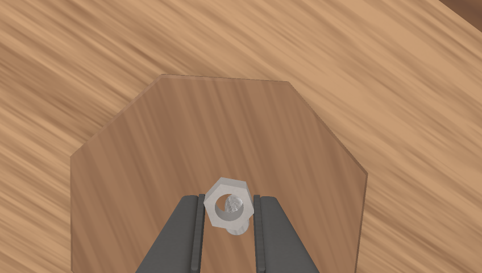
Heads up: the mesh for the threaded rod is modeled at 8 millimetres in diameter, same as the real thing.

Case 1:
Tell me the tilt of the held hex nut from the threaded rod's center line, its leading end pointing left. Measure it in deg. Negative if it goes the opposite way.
0
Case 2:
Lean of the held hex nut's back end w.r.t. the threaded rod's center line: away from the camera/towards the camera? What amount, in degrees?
0°
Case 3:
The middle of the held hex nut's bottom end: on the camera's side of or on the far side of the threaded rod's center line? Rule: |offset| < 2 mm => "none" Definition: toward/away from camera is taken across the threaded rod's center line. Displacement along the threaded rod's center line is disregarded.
Camera's side
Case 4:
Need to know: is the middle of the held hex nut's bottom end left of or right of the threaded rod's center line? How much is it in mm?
Left, 2.2 mm
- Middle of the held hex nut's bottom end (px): (229, 199)
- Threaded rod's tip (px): (236, 224)
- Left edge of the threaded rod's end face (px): (224, 224)
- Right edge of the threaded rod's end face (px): (248, 224)
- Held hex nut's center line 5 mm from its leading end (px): (229, 205)
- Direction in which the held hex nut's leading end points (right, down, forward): [-0.01, -0.24, 0.97]
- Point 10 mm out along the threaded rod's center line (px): (236, 237)
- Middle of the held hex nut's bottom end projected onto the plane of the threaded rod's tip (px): (229, 190)
